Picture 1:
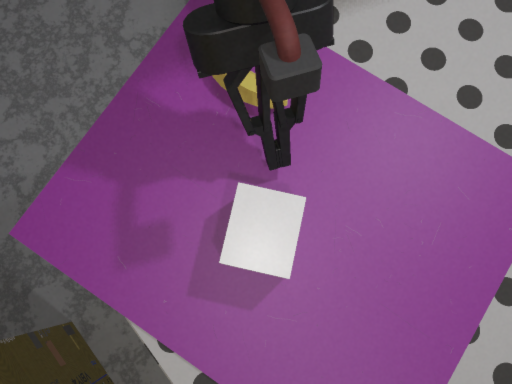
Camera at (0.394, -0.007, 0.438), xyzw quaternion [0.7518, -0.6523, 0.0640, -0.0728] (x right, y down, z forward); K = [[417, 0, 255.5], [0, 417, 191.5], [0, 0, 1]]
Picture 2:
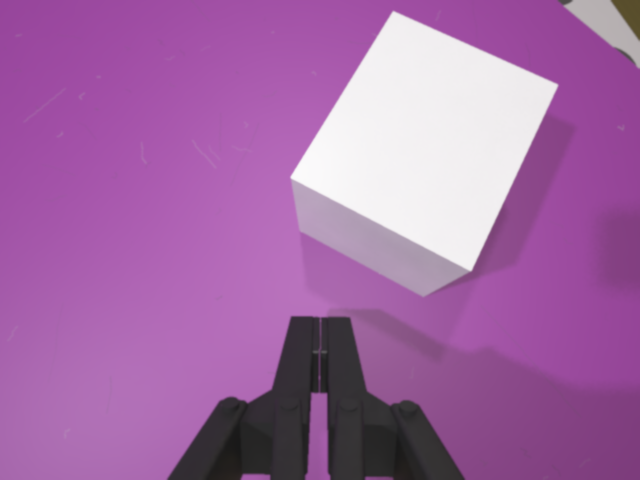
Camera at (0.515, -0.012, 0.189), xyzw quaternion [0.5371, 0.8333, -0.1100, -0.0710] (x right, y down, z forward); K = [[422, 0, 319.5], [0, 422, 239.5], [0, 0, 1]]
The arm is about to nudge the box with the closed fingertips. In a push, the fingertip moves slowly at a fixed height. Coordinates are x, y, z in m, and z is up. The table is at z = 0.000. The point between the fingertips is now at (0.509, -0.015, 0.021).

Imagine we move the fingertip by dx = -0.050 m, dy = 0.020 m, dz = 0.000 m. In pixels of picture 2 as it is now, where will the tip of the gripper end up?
(413, 241)

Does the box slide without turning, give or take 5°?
No.

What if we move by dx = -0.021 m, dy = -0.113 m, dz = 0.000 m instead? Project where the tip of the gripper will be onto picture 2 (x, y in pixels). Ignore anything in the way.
(102, 178)

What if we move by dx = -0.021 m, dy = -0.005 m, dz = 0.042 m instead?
(332, 259)

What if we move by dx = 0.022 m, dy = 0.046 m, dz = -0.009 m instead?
(405, 440)

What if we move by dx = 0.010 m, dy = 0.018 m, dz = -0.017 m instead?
(348, 376)

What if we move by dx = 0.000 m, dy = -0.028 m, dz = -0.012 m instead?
(260, 308)

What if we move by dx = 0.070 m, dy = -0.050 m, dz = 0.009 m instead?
(102, 462)
